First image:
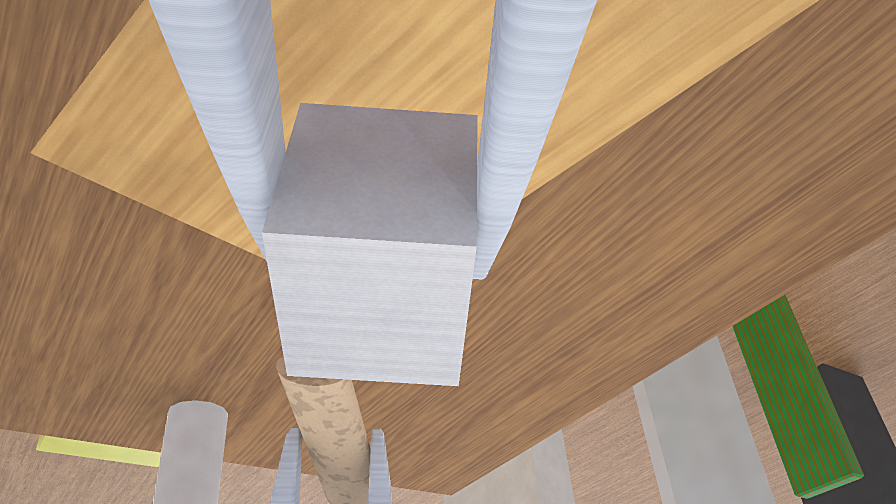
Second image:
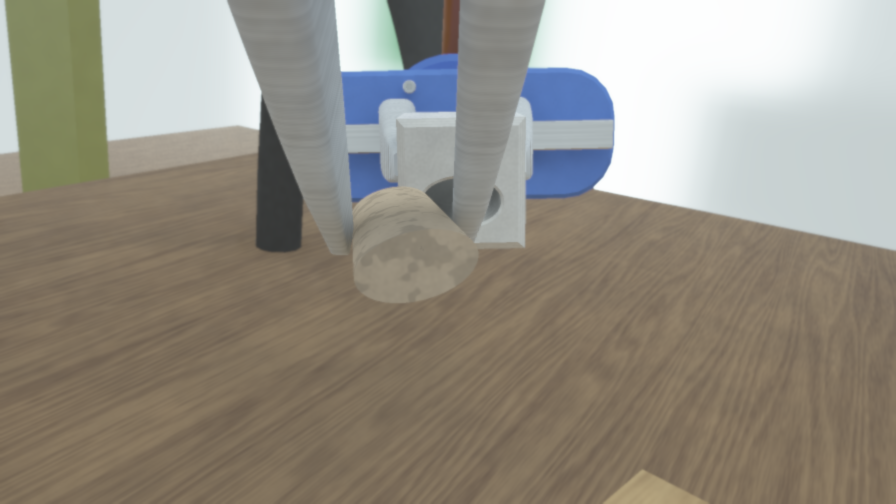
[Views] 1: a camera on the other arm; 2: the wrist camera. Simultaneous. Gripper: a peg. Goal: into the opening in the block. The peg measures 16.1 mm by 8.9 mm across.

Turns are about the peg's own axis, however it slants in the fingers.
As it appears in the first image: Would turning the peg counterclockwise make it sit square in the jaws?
Yes
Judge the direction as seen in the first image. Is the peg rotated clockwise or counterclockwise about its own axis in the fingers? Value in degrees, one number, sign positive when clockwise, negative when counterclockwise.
15
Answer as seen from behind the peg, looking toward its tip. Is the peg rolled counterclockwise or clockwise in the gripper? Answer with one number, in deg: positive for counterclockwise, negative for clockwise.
15
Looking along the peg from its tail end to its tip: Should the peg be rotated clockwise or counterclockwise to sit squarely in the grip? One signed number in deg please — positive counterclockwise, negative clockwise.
-15
